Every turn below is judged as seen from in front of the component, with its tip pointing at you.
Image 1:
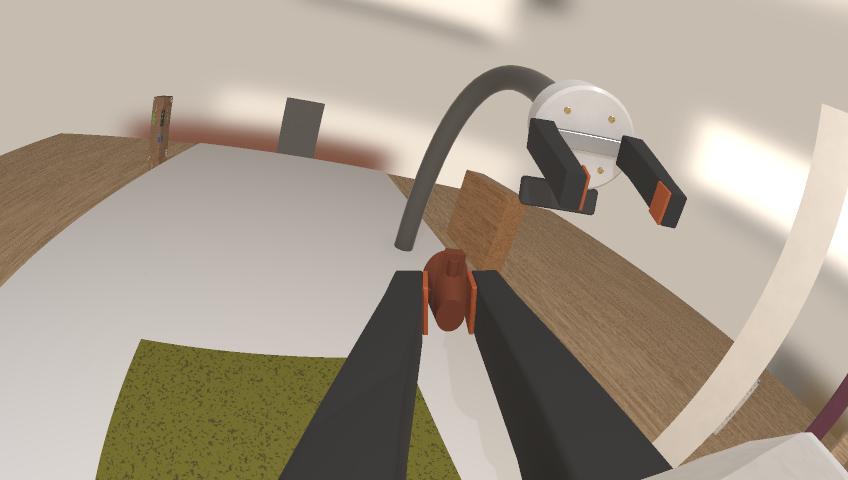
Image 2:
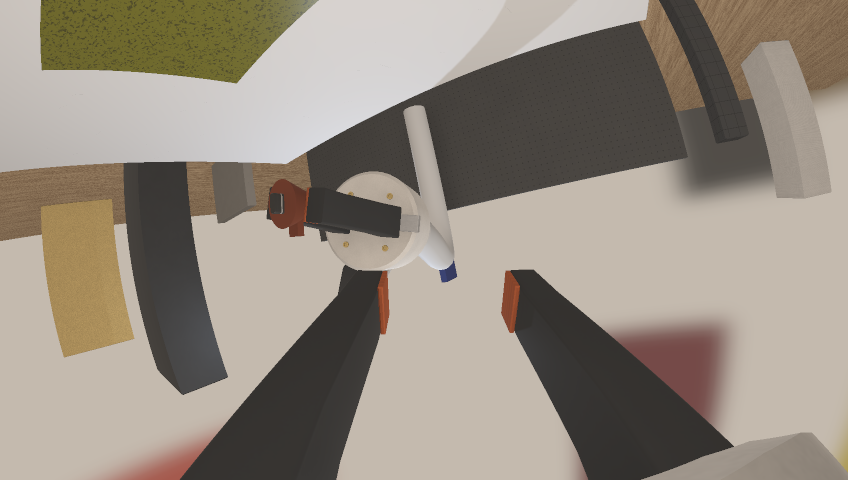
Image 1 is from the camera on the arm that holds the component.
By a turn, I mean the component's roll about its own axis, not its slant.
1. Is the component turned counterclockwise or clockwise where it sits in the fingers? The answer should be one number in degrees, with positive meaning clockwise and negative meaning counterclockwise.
-7.2
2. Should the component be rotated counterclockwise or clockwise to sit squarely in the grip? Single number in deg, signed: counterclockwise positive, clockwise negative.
-7.2
